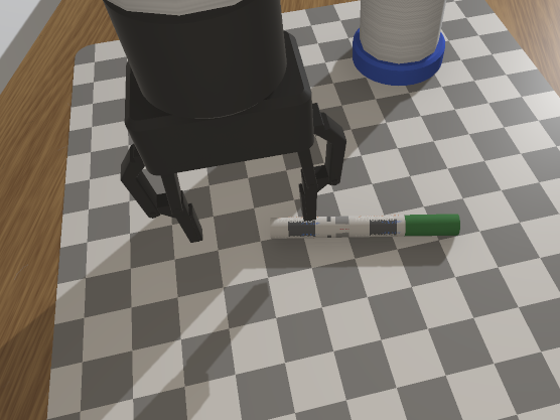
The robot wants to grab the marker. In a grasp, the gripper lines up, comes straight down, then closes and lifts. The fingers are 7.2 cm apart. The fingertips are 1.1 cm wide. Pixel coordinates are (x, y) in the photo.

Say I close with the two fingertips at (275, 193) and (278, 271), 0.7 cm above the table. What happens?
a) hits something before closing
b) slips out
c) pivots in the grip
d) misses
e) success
e
